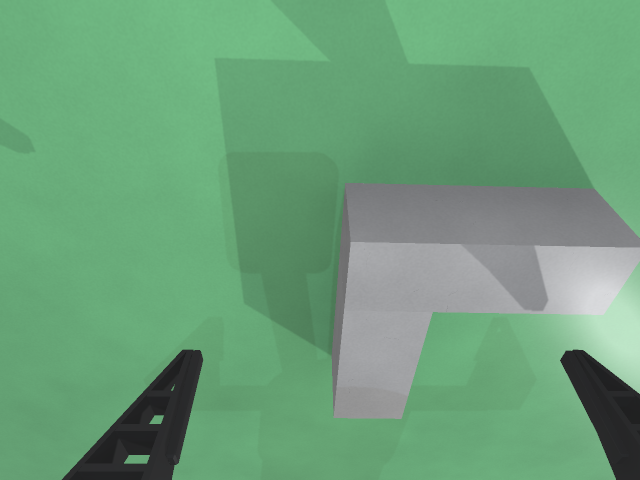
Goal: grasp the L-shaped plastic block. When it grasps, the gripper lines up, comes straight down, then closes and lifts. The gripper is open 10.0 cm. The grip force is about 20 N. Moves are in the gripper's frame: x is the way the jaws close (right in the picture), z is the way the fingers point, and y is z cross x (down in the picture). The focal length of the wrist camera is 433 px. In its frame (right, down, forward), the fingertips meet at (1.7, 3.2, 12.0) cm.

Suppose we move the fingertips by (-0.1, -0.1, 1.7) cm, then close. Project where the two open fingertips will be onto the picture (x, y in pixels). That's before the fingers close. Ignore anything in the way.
(210, 305) and (537, 306)

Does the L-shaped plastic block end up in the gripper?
Yes

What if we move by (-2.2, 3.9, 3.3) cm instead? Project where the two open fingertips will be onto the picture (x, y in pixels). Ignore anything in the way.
(179, 343) and (434, 343)
